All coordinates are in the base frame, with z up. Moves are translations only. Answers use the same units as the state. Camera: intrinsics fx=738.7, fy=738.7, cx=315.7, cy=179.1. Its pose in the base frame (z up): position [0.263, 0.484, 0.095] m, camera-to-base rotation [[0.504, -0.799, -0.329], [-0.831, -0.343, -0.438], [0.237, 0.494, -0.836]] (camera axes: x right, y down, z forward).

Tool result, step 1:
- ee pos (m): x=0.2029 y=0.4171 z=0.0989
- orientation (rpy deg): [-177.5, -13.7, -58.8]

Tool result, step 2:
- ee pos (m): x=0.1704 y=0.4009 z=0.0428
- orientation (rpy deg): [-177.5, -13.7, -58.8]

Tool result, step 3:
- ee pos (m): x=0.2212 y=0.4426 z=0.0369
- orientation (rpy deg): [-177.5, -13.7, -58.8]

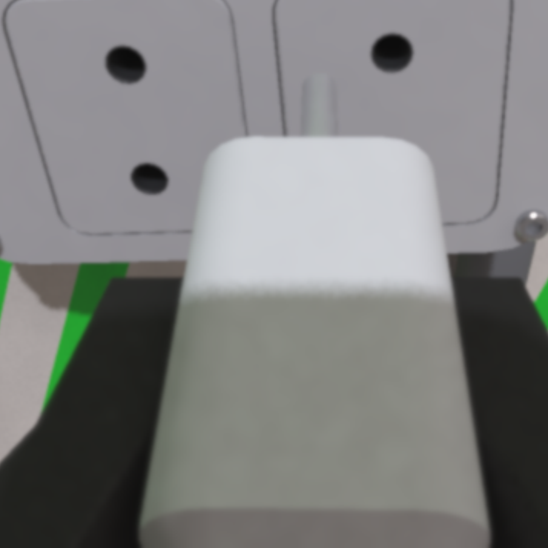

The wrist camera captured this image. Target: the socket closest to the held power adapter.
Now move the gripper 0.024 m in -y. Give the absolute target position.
x=0.2212 y=0.4186 z=0.0369
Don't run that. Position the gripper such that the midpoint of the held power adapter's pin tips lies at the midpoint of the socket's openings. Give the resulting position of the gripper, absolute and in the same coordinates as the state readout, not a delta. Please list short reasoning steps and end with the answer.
Now at x=0.2212 y=0.4426 z=0.0369
Move by x=0.0067 y=-0.0100 z=-0.0045
x: 0.2212 + 0.0067 = 0.2279
y: 0.4426 - 0.0100 = 0.4326
z: 0.0369 - 0.0045 = 0.0324
=> x=0.2279 y=0.4326 z=0.0324
